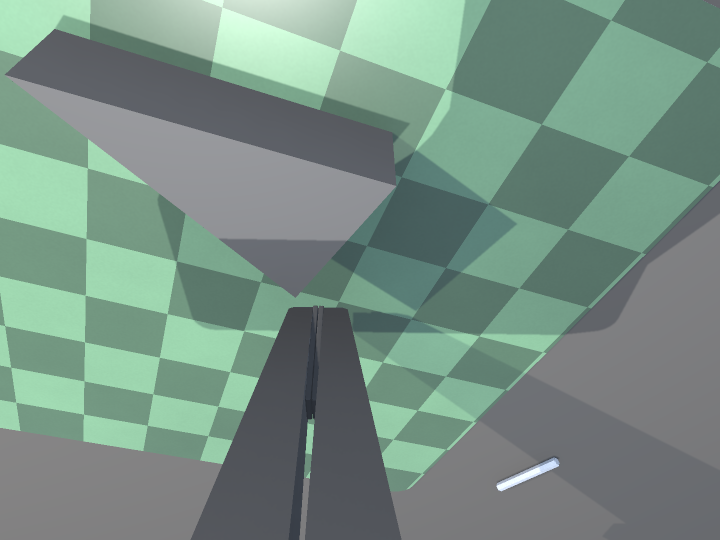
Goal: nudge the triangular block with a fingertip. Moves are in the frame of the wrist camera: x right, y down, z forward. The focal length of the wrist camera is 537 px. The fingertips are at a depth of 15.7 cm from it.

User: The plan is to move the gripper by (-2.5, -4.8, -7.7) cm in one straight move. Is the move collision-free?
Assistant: No

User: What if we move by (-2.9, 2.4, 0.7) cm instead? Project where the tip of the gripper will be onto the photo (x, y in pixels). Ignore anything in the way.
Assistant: (226, 391)
